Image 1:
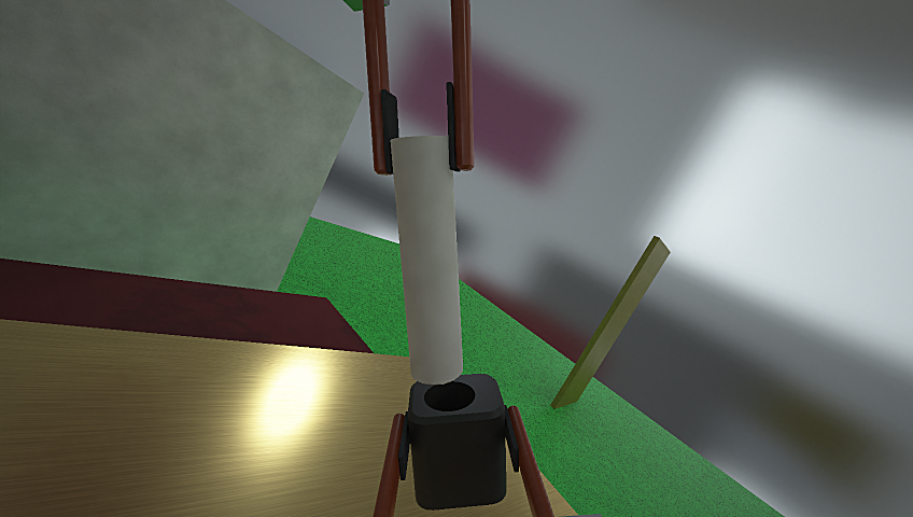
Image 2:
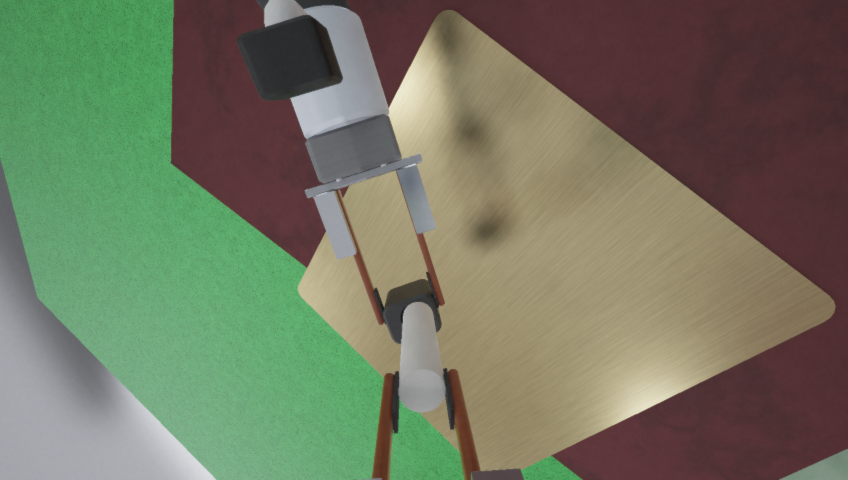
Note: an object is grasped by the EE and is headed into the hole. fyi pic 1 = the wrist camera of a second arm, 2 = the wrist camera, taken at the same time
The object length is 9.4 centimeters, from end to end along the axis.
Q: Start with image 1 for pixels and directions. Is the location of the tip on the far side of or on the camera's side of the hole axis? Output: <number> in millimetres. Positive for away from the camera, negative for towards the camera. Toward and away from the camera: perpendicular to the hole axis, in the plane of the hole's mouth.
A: -7

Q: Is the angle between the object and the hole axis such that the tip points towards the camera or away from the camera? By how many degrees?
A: 0°
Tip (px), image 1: [437, 371]
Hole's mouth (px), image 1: [449, 395]
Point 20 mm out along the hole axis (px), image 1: [447, 355]
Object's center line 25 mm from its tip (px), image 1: [433, 316]
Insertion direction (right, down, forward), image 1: [0.05, 0.97, 0.23]
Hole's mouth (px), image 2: [414, 317]
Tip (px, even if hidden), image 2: [418, 315]
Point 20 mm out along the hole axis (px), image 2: [415, 327]
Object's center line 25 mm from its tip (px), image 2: [418, 329]
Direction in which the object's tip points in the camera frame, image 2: [-0.04, -0.17, 0.98]
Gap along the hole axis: 16 mm
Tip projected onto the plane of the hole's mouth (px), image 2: [417, 308]
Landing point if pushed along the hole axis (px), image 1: [439, 405]

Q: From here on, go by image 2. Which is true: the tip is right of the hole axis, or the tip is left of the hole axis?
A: Right

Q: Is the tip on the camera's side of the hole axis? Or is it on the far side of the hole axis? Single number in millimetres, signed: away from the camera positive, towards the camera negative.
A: -8

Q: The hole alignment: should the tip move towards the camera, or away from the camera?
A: Away
